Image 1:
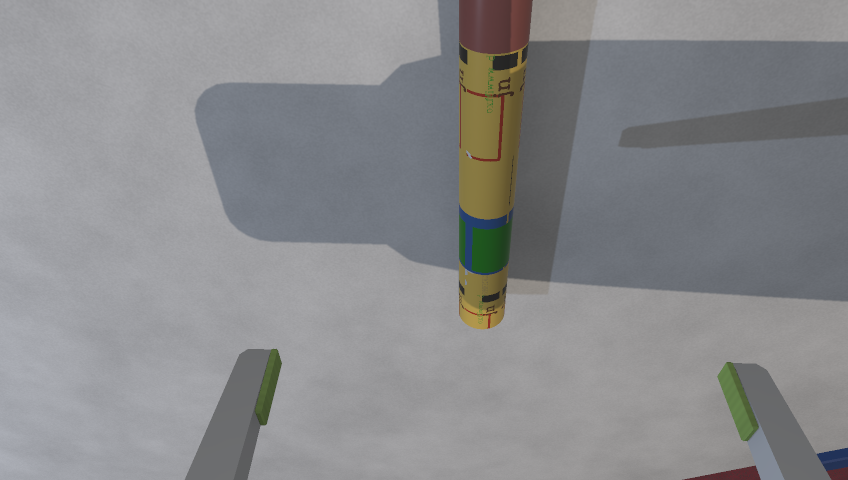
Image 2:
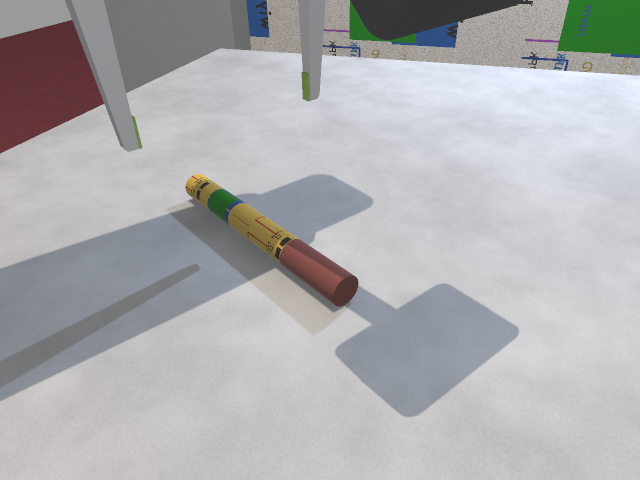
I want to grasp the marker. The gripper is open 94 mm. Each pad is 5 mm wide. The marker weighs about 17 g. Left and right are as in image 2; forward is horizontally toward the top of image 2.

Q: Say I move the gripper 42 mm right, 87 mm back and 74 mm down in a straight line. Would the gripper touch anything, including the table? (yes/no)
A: yes
